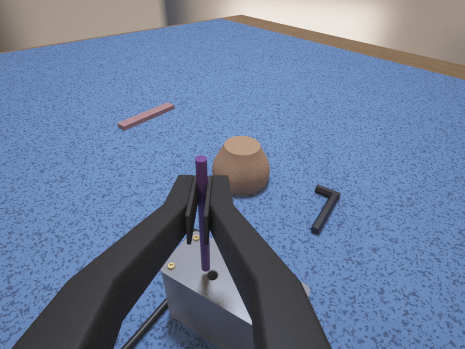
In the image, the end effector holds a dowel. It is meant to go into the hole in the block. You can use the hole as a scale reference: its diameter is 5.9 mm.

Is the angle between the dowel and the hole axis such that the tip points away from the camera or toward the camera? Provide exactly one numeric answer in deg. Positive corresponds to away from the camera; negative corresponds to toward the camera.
0
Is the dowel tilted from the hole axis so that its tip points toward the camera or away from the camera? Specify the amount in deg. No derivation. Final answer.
0°
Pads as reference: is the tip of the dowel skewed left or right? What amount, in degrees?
0°
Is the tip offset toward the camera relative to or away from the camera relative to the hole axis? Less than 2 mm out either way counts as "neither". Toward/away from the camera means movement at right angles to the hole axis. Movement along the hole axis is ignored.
neither
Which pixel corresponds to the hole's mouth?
[212, 275]
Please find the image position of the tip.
[205, 267]
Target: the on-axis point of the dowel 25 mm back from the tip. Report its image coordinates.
[204, 237]
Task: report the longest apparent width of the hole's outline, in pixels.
11
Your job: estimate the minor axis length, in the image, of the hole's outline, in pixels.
9
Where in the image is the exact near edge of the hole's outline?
[212, 279]
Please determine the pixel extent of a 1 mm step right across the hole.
1.8
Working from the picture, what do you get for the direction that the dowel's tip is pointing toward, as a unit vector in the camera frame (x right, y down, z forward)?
[-0.03, 0.79, 0.61]
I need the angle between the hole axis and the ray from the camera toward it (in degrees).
34
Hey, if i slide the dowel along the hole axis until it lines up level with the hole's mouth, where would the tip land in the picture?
[206, 274]
